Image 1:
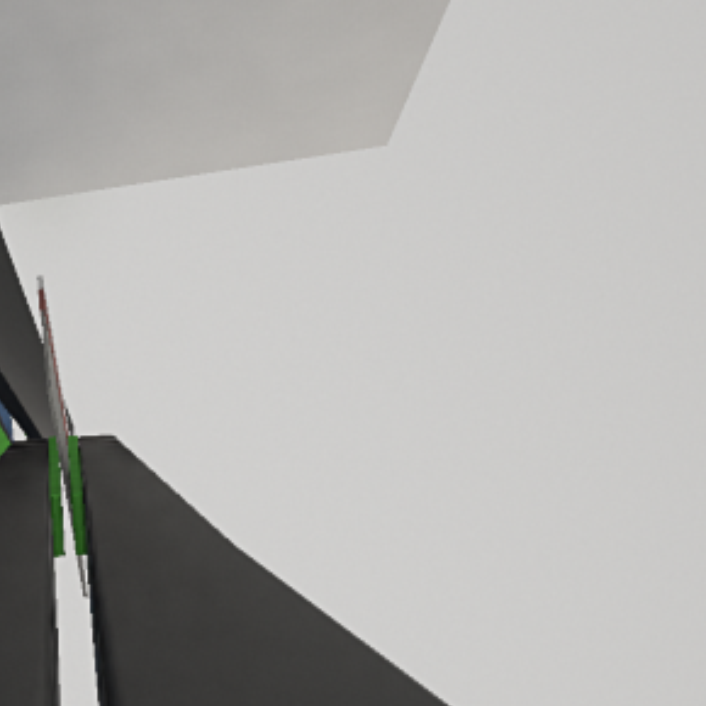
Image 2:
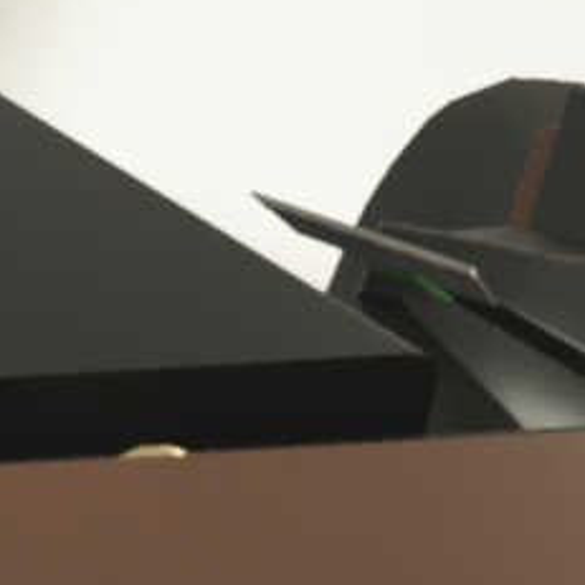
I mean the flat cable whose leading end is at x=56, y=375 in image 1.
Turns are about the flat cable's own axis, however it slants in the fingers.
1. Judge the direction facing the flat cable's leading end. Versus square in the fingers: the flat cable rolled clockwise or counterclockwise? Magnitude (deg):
5° clockwise
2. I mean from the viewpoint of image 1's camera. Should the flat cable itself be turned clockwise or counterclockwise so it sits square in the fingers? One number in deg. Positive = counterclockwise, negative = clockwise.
-5
